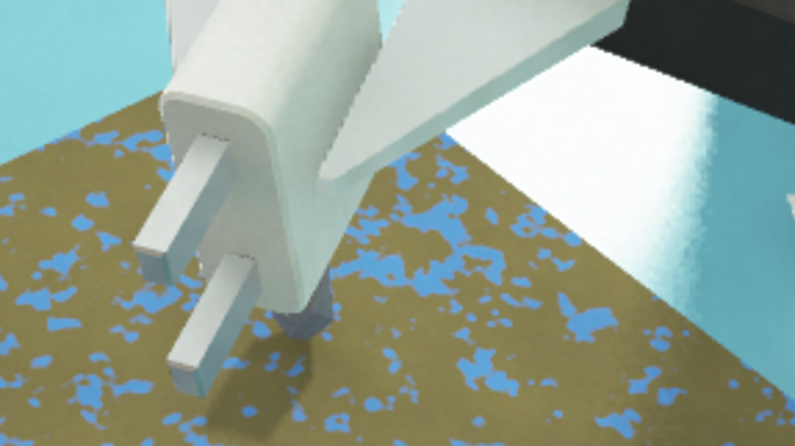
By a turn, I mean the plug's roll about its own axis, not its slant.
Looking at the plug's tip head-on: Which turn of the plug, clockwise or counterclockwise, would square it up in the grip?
clockwise
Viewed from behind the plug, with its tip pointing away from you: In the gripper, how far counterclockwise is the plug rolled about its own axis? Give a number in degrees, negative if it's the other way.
-12
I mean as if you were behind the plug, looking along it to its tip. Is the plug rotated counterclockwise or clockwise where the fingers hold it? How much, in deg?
12° clockwise
